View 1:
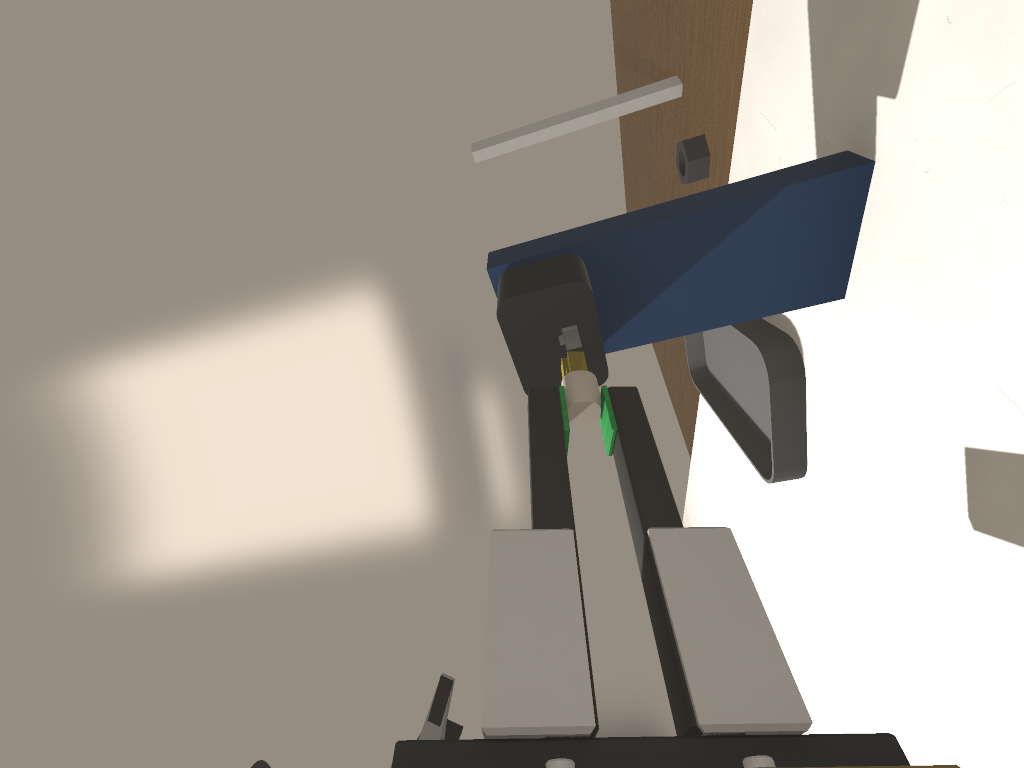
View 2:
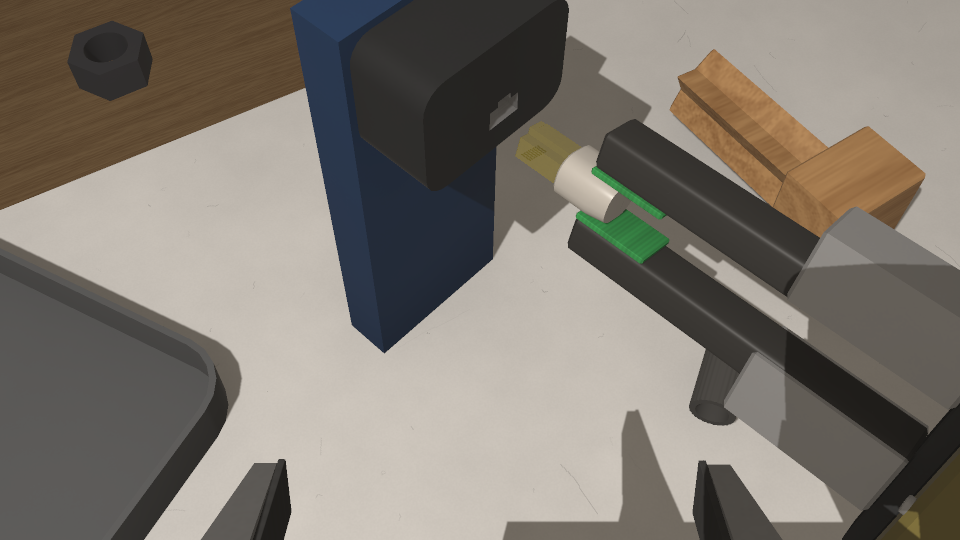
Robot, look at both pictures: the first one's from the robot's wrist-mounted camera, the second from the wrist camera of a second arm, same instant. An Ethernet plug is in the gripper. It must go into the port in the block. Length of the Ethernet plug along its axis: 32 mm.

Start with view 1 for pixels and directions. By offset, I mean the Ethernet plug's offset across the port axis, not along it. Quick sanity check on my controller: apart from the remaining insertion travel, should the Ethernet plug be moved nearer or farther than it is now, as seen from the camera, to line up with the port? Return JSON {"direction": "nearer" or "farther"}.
{"direction": "nearer"}
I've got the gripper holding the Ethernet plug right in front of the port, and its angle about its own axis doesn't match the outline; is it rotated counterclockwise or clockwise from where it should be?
It's rotated 16° clockwise from where it should be.
